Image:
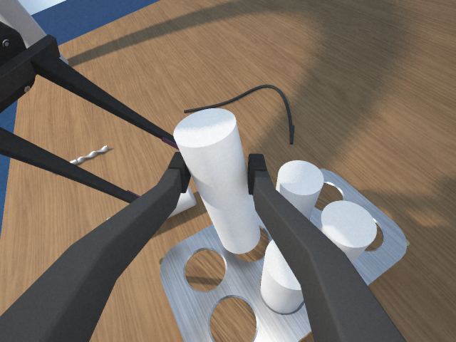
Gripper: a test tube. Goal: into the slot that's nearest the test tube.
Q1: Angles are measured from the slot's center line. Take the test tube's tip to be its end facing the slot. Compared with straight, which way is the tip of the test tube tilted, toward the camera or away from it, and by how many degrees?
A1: Toward the camera, 5°
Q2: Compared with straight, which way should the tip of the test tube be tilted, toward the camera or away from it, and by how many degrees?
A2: Away from the camera, 5°
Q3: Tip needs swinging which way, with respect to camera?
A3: Away from the camera.
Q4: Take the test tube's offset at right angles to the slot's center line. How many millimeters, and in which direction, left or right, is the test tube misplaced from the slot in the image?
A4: 6.3 mm, left
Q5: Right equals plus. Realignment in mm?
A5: 6.3 mm
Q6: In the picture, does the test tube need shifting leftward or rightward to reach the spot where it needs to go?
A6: It needs shifting rightward.
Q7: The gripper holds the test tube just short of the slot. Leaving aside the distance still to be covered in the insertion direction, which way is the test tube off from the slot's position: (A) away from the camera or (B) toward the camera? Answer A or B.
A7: B
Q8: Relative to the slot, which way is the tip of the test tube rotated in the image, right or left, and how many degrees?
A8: Right, 8 degrees
